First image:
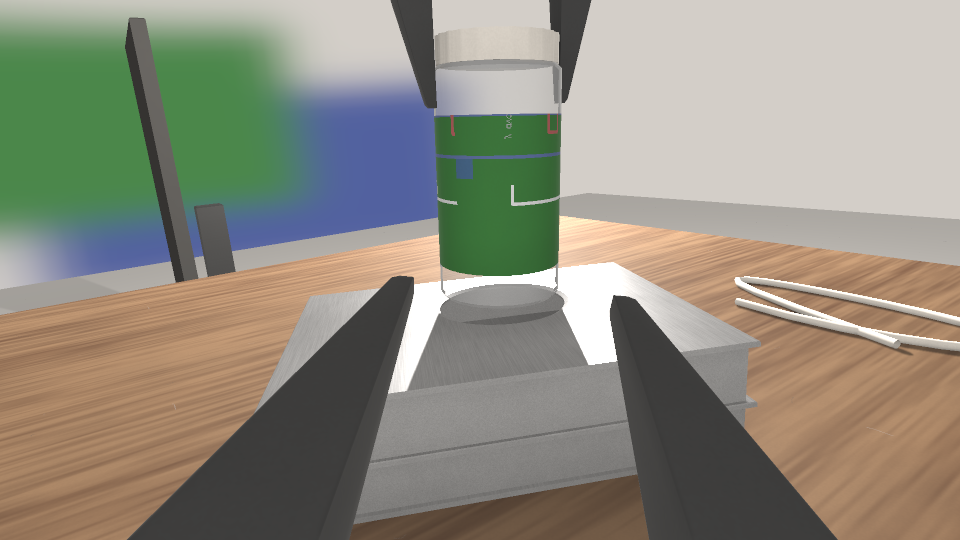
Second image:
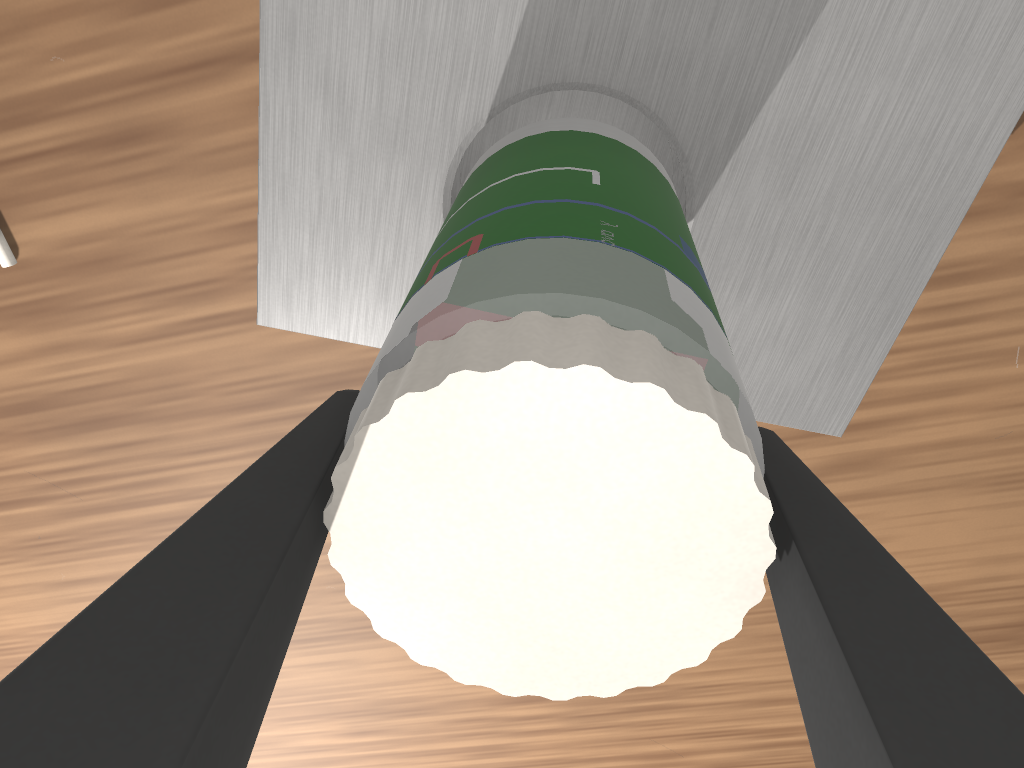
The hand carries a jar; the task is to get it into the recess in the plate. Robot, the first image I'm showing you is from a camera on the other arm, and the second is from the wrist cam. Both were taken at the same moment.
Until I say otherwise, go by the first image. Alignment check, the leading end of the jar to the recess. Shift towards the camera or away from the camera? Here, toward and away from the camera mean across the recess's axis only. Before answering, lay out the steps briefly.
The first image: leading end at [499, 290], recess at [501, 301]
The second image: leading end at [566, 232], recess at [567, 214]
Let g be the gap along the axis, d the offset away from the first image's camera, and s the offset to the right in the first image
s ≈ -0.9 mm
In the first image it looks 5.6 mm out along the axis: 0.95 g + 0.3 d = 5.6
In the second image it looks 4.4 mm out along the axis: 0.35 g + 0.84 d - 0.42 s = 4.4
Solving: g = 5.0 mm, d = 2.7 mm
Final answer: Towards
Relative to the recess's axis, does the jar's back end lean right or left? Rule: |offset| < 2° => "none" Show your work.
Leading end at [499, 290]
50 mm back along its center line: [498, 188]
If it were straight, that would be at [492, 188]
The difference has a component of 5.5 px right
At about 2.13 px/mm, that's 5.5 / 2.13 = 2.6 mm
Its back end leans asin(2.6 / 50) = 3° that way, so its leading end points left
Final answer: Right
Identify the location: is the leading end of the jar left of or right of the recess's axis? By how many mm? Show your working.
Leading end at [499, 290], recess at [501, 301]
Gap along the axis ≈ 5.0 mm
Pushed straight in, it lands at [499, 300]
Its miss has a component of 1.8 px left
Scale that way ≈ 2.03 px/mm
Offset = 1.8 / 2.03 = 0.9 mm
Final answer: 0.9 mm left
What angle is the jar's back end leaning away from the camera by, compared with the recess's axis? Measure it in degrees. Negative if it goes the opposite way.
-1
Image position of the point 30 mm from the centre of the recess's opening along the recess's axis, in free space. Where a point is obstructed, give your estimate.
[497, 241]
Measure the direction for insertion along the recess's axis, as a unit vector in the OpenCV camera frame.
[0.07, 0.97, 0.24]
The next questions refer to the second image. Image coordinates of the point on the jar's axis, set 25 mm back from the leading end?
[563, 270]
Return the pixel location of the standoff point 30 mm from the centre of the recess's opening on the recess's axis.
[569, 262]
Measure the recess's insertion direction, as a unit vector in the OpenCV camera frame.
[0.05, -0.55, 0.84]
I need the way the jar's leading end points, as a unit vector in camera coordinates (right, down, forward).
[0.09, -0.51, 0.85]
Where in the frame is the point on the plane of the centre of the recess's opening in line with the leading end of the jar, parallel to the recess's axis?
[566, 225]
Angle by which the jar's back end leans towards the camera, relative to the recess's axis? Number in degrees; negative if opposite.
2
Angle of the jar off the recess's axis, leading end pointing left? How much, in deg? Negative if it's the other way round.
-2
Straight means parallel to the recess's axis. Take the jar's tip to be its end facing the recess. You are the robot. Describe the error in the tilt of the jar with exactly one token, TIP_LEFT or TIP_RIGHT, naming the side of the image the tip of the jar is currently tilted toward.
TIP_RIGHT
